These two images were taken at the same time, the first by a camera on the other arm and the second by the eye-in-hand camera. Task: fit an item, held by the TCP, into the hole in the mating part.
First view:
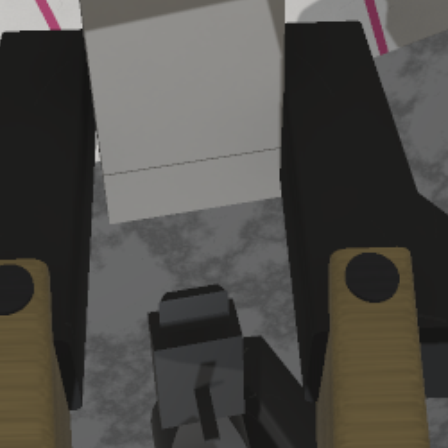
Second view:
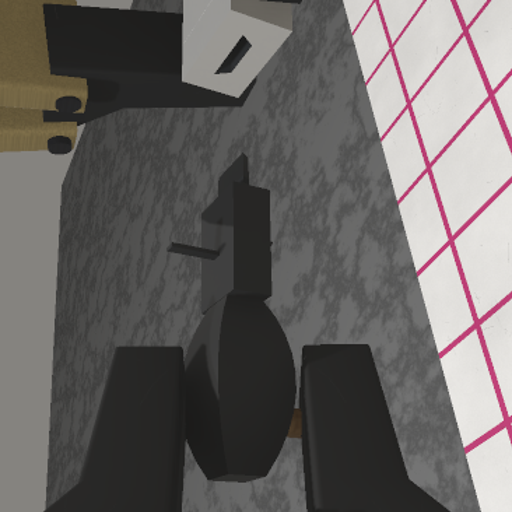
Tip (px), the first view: [192, 292]
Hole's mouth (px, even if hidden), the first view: [188, 176]
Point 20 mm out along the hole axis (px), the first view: [195, 291]
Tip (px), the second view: [234, 166]
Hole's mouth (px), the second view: [234, 57]
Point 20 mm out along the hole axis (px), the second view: [235, 164]
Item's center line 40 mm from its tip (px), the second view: [236, 414]
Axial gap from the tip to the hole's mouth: 20 mm
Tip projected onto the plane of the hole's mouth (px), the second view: [233, 59]
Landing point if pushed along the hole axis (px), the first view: [184, 177]
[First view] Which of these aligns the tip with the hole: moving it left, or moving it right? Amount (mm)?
0 mm
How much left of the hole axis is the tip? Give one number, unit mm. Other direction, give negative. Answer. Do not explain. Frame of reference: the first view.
0
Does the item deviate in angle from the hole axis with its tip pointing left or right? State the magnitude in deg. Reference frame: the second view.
0°
